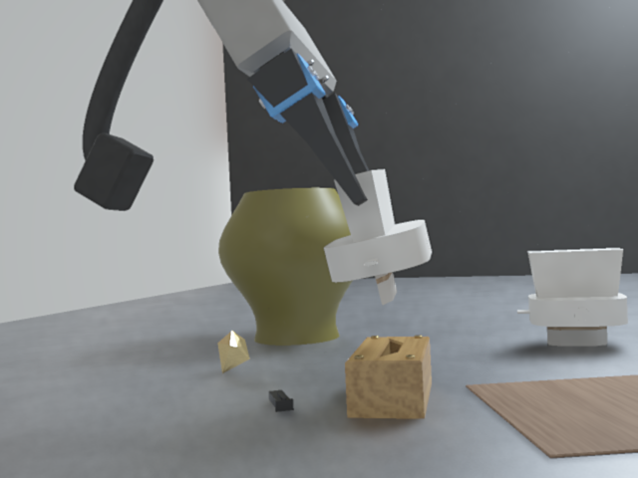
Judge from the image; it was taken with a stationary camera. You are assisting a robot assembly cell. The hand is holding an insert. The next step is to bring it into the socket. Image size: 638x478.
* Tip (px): (390, 296)
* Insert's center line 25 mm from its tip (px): (378, 248)
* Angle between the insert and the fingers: 18.8 degrees
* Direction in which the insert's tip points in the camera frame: [0.24, 0.97, 0.07]
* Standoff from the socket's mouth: 23.5 mm
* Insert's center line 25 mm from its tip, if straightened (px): (388, 246)
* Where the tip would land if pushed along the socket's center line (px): (392, 344)

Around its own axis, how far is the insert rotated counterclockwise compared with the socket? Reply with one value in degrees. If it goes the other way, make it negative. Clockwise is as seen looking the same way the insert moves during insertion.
0.0

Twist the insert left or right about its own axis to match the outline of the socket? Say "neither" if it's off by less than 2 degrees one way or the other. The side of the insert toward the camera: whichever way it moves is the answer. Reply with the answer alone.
neither

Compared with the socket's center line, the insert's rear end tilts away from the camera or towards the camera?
Towards

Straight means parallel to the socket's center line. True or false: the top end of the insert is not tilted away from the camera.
True

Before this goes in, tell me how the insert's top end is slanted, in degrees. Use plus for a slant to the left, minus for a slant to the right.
+10.6°

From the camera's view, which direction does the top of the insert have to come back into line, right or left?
Right

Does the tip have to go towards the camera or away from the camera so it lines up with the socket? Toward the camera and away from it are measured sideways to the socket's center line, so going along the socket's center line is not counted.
Towards
